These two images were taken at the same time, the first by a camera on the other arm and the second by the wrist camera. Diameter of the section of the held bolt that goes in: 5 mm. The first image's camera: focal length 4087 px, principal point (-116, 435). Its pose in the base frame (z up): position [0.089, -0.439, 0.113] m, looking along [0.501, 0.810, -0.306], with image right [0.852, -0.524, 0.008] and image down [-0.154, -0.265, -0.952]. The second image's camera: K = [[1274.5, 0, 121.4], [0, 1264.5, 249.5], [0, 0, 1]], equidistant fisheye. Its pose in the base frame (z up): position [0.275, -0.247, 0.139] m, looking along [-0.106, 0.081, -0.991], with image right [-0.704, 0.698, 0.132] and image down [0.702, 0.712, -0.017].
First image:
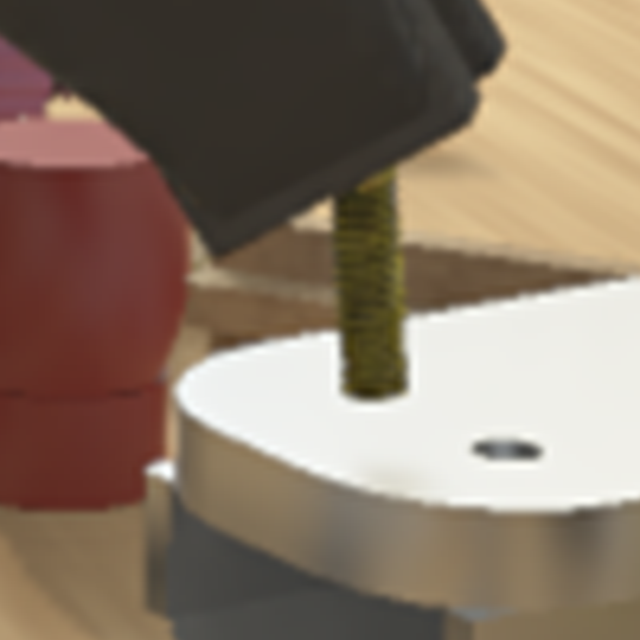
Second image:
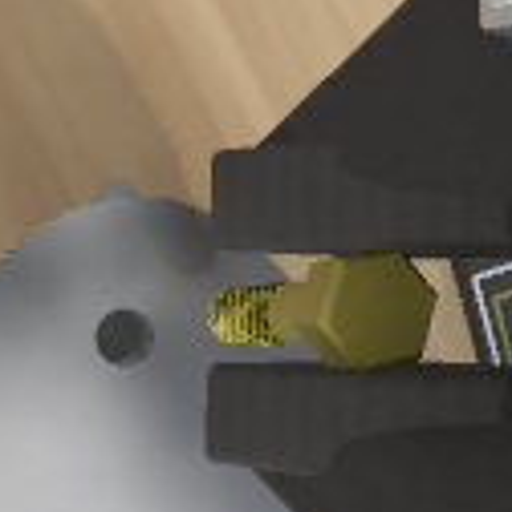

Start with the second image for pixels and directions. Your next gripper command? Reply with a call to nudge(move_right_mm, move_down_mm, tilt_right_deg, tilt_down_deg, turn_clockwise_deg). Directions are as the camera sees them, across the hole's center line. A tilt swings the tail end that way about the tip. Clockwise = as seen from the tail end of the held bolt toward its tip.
nudge(-9.1, 2.1, -5, 3, 0)

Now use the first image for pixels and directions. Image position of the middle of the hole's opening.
(507, 450)

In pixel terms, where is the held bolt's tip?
(375, 392)

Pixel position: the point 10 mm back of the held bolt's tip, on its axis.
(367, 254)

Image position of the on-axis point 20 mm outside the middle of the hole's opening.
(523, 170)

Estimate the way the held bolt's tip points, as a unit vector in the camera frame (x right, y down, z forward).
[0.09, 0.94, 0.33]

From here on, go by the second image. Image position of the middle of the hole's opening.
(124, 337)

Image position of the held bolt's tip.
(233, 315)

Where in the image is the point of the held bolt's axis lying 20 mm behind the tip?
(318, 312)

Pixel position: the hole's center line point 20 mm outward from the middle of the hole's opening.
(161, 351)

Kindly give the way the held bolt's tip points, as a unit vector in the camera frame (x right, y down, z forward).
[-0.23, 0.06, 0.97]

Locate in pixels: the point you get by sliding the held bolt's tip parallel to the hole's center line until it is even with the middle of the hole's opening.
(223, 314)

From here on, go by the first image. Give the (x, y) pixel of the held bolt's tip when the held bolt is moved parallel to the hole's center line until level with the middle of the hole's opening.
(372, 448)

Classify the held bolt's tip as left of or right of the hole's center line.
left
